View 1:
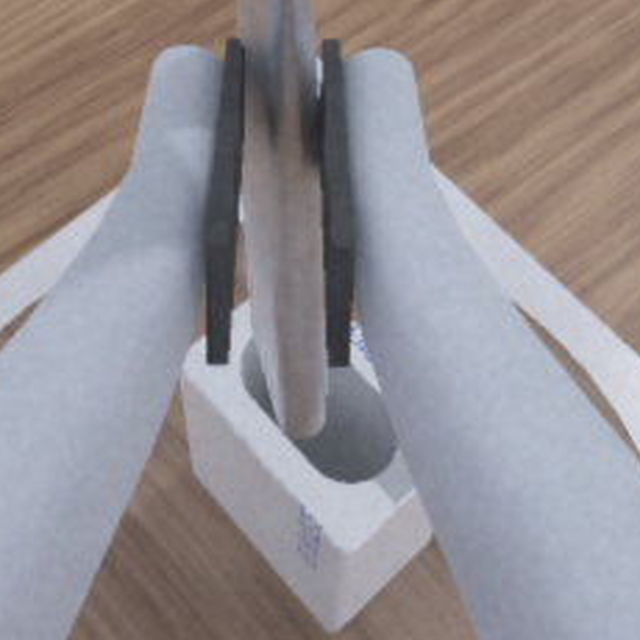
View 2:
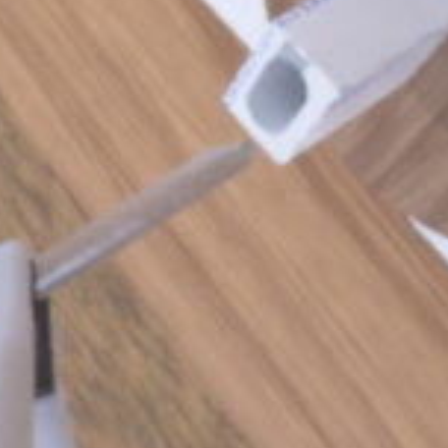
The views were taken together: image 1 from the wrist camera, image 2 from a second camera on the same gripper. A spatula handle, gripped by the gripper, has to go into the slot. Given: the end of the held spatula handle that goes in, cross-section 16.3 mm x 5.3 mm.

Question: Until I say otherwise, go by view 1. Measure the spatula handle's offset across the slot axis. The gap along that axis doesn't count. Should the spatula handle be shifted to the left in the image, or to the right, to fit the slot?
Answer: It should be shifted to the right.

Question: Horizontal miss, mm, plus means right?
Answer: -3.7 mm

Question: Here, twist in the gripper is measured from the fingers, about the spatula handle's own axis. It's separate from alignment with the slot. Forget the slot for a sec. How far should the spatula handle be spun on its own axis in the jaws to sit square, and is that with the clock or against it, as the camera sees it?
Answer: 16.3 degrees with the clock

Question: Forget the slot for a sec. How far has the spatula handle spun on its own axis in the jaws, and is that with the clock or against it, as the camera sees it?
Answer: 16.3 degrees against the clock

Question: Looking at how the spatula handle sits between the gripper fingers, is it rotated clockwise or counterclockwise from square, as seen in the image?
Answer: Counterclockwise

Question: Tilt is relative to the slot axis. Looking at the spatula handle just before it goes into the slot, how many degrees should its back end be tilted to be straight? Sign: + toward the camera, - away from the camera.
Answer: +3.0°

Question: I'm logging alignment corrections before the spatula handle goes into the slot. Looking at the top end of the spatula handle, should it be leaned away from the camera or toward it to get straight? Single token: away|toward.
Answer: toward

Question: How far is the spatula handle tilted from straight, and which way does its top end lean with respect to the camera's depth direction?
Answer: 3.0 degrees, top end away from the camera

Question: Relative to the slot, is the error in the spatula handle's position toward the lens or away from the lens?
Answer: Toward the lens

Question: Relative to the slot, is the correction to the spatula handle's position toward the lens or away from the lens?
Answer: Away from the lens

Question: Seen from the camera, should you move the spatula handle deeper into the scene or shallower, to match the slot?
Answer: Deeper

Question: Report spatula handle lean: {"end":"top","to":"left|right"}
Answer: {"end":"top","to":"left"}

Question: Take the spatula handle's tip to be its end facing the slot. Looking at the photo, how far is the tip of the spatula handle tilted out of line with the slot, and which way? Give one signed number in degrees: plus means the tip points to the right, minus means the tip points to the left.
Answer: 1.6°

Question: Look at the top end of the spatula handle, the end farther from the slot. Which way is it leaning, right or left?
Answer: Left

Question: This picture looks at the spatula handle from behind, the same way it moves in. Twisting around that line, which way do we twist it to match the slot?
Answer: Counterclockwise.

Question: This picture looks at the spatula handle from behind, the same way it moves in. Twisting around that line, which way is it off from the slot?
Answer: Clockwise.

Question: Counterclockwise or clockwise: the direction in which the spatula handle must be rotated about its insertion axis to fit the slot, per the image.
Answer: counterclockwise
